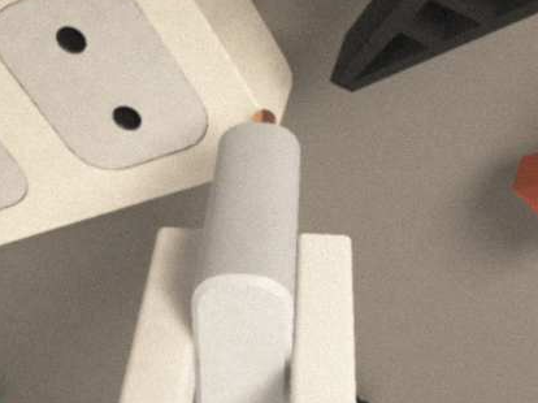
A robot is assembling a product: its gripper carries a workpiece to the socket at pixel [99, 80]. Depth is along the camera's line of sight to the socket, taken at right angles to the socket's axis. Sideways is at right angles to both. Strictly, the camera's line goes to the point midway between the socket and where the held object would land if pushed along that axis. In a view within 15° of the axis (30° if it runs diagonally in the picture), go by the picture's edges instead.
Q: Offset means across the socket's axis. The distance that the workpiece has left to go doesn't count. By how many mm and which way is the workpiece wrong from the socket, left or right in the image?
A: 34.4 mm right

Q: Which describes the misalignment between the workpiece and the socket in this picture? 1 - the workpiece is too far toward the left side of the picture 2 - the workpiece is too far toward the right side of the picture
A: 2

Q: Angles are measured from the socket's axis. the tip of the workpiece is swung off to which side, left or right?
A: left

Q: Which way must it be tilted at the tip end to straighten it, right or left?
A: right

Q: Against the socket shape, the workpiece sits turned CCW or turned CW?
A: CW

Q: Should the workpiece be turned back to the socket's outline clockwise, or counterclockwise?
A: counterclockwise

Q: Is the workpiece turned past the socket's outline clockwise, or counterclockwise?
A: clockwise

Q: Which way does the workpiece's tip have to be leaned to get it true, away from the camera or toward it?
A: Toward

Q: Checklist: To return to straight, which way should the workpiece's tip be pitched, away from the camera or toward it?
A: The tip should be pitched 5.7° toward the camera.

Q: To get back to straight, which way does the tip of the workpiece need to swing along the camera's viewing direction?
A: Toward the camera
